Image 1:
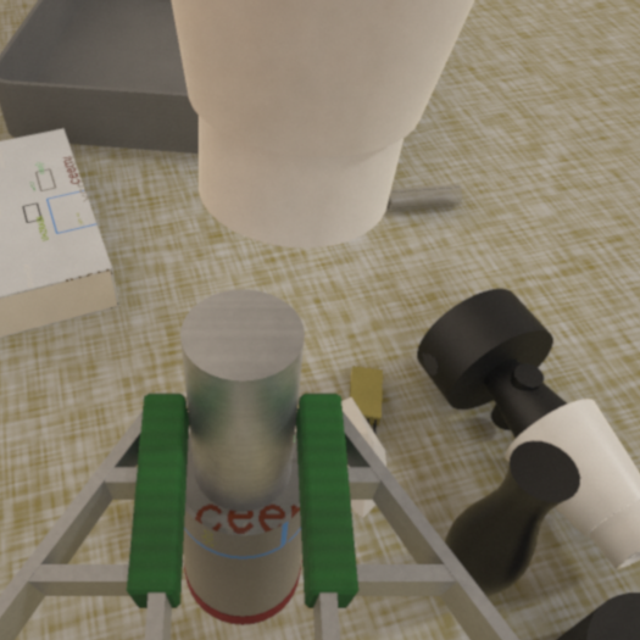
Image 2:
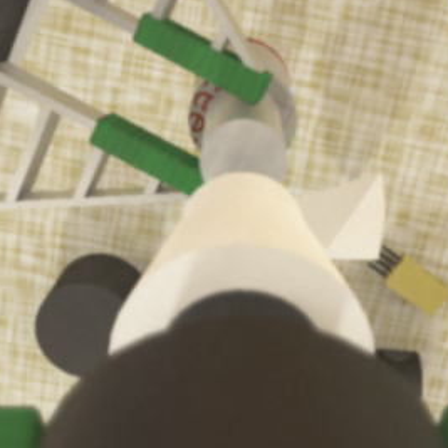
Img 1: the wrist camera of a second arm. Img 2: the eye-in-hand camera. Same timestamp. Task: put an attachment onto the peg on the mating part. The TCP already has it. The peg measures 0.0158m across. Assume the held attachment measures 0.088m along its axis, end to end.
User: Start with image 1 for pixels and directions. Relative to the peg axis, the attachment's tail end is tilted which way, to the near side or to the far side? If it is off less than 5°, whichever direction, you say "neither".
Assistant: neither
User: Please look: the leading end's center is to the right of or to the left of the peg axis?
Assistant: Right
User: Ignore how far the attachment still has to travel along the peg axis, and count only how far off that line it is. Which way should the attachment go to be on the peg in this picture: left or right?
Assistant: left
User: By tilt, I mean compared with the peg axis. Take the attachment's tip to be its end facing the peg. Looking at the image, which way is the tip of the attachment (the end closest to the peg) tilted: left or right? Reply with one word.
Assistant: left
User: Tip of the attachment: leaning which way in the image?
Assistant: Left
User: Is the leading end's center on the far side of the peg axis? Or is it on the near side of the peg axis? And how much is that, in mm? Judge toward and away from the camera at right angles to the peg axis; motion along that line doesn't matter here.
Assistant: Far side, 2.4 mm
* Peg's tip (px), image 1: (242, 332)
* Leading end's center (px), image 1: (292, 190)
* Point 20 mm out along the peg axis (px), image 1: (242, 203)
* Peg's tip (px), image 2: (243, 162)
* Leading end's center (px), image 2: (241, 231)
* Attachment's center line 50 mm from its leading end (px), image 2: (241, 400)
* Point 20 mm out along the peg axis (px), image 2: (244, 196)
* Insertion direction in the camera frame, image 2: [0.01, -0.43, 0.90]
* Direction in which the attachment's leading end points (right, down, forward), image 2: [0.01, -0.48, 0.88]
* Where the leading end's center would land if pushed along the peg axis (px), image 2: (241, 193)
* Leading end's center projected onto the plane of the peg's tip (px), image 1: (284, 319)
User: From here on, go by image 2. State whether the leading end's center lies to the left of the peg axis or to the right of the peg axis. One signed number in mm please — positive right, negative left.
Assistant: -0.5
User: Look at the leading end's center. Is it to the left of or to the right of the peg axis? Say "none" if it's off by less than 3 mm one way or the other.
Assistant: none
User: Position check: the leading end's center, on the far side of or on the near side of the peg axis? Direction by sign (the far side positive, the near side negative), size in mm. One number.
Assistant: +5.8
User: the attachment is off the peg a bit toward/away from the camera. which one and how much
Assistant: away, 5.8 mm
